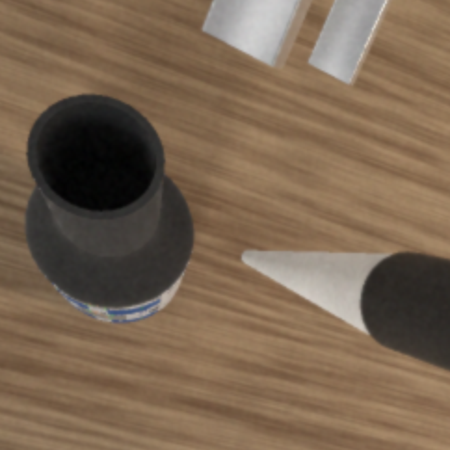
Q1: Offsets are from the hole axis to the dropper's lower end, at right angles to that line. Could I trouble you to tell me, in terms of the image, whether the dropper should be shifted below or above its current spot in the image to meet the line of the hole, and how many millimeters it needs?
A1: Above, 17 mm
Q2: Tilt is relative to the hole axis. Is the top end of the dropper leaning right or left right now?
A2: Right
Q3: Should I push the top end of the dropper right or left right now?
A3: Left
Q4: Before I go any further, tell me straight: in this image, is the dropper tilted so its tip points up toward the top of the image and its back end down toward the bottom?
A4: Yes
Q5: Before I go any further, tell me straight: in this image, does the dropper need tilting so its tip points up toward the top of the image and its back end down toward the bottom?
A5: No
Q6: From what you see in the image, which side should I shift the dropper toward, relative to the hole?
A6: The left
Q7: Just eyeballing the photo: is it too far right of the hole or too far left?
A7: It's too far right.
